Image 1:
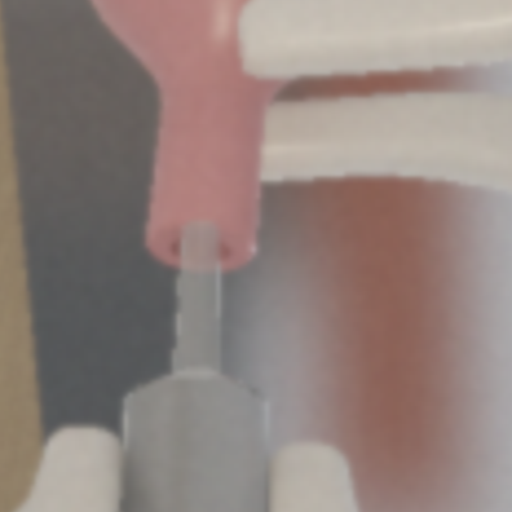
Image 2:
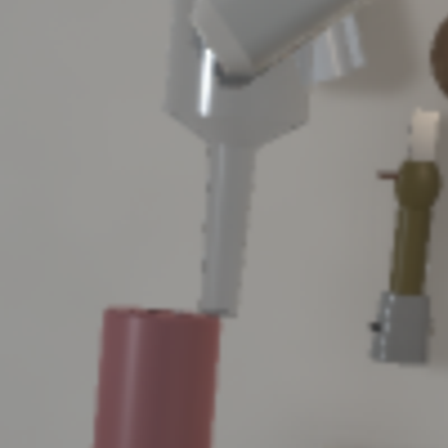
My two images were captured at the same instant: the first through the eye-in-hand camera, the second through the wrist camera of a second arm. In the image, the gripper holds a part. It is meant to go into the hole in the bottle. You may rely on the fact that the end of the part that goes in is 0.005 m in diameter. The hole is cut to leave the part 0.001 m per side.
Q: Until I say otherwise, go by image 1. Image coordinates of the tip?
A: (200, 228)

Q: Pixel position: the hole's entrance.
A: (200, 249)

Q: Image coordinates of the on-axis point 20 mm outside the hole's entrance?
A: (184, 417)

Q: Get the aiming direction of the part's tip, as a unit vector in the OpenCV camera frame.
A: [0.01, -0.88, 0.48]

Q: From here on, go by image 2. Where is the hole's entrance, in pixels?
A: (162, 312)

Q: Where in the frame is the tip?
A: (218, 313)

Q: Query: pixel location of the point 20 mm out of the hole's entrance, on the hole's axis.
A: (177, 119)

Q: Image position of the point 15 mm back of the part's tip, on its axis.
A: (231, 169)

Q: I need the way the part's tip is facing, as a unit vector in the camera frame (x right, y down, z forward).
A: [-0.08, 0.99, 0.06]

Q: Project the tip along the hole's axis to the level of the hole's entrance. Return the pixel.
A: (218, 316)

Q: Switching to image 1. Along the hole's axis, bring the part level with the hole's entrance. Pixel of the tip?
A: (201, 226)

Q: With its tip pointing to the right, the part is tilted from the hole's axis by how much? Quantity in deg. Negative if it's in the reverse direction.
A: -4

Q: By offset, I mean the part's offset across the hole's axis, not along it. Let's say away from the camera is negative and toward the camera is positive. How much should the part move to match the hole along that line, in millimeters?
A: -5.8 mm
